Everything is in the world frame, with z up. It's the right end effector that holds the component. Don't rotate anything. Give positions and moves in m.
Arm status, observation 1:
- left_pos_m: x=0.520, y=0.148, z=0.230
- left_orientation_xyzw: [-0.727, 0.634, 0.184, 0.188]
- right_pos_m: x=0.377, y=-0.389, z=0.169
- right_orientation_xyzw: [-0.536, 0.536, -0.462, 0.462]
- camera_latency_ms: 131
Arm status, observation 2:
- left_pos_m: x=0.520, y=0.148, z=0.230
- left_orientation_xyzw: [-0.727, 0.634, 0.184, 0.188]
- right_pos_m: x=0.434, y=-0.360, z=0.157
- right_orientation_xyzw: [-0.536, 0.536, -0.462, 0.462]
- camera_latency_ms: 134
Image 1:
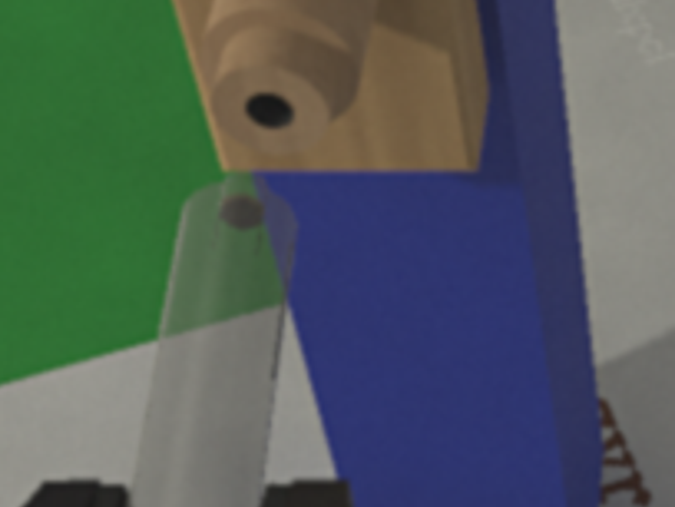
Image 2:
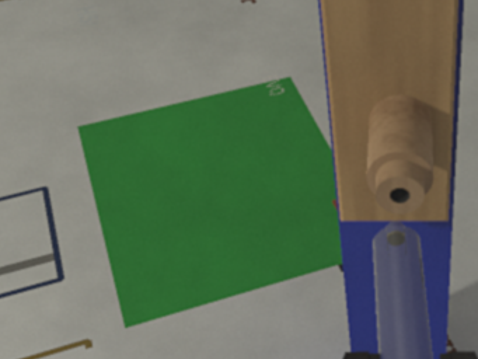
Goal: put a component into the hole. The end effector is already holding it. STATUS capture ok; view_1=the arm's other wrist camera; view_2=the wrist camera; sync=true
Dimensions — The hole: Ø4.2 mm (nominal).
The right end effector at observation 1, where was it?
x=0.377, y=-0.389, z=0.169

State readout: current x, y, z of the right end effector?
x=0.434, y=-0.360, z=0.157

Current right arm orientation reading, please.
[-0.536, 0.536, -0.462, 0.462]
